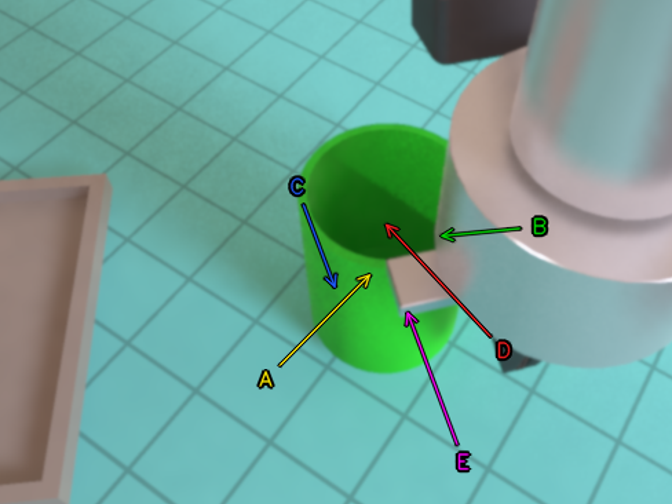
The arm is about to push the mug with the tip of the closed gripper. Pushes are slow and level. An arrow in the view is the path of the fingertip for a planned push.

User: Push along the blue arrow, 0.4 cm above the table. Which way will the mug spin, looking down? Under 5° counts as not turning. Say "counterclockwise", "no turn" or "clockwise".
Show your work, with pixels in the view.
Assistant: The push goes from (303, 204) to (334, 286).
In the view, it goes mostly down.
The center of mass is at (398, 254). Projected to the push's height, it's at (395, 294).
The push's line passes left of the center of mass.
Pushing down, left of the center of mass, turns it counterclockwise.
Answer: counterclockwise
